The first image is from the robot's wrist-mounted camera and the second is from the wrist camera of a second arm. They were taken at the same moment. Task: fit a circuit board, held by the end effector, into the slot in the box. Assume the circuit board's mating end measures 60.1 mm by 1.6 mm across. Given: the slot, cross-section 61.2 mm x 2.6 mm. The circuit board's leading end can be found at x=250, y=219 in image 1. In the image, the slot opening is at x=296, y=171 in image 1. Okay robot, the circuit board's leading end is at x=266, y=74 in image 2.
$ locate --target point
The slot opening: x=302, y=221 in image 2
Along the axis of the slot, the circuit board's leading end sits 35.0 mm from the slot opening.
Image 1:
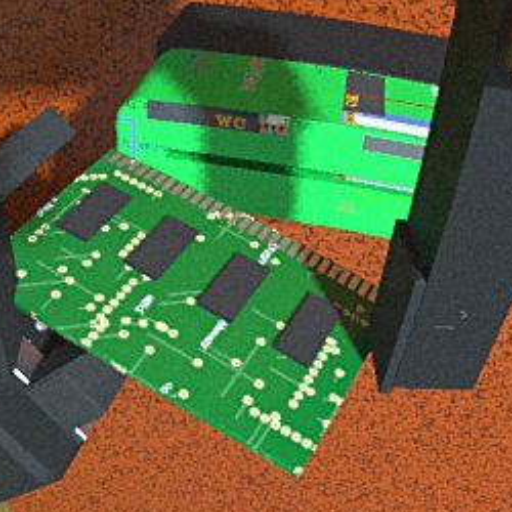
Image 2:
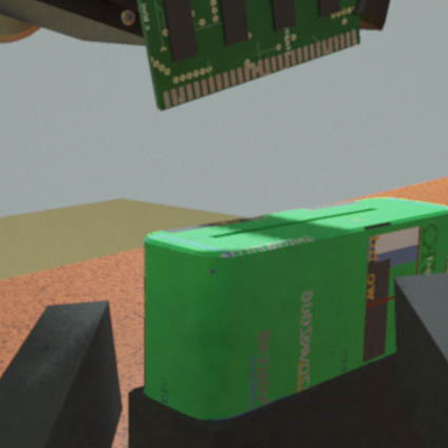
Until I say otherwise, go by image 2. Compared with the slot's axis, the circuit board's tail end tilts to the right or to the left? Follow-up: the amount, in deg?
Left, 7°
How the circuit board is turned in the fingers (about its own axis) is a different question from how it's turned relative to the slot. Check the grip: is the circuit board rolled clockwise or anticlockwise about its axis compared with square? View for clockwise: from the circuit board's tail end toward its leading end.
Clockwise
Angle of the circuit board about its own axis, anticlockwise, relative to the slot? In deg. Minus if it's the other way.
-10
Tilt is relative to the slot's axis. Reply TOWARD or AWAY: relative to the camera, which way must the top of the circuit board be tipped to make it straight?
AWAY
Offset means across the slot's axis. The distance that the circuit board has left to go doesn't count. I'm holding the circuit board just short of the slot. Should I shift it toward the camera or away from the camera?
I should shift it toward the camera.
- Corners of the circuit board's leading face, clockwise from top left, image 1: x=118, y=149, x=394, y=295, x=391, y=300, x=117, y=155
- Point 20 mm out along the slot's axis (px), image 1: x=285, y=219
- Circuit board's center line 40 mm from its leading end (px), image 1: x=123, y=368
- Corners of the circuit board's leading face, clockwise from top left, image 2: x=160, y=109, x=353, y=44, x=357, y=45, x=164, y=110
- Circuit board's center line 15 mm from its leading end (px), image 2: x=259, y=11
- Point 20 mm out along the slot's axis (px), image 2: x=305, y=139
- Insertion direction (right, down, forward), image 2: [-0.03, 0.98, 0.18]
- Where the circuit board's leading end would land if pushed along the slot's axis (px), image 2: x=262, y=218
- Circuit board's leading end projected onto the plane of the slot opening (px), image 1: x=275, y=135
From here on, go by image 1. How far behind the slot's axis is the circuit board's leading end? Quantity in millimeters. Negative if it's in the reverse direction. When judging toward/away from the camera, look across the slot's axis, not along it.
-7.8
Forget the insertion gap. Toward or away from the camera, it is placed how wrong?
Too much toward the camera
